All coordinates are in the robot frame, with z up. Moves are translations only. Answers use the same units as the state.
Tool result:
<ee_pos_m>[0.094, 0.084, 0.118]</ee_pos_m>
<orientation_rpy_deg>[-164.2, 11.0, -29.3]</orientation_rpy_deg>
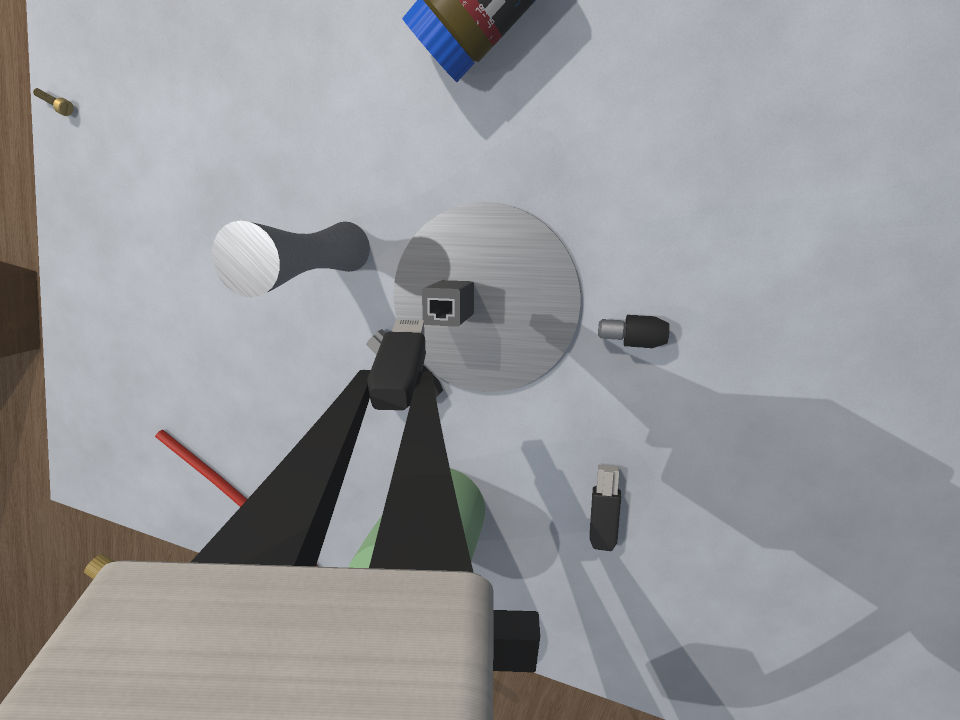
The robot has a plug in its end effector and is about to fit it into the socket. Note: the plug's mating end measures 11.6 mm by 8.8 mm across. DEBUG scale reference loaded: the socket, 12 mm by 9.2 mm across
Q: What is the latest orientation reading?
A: [-164.2, 11.0, -29.3]
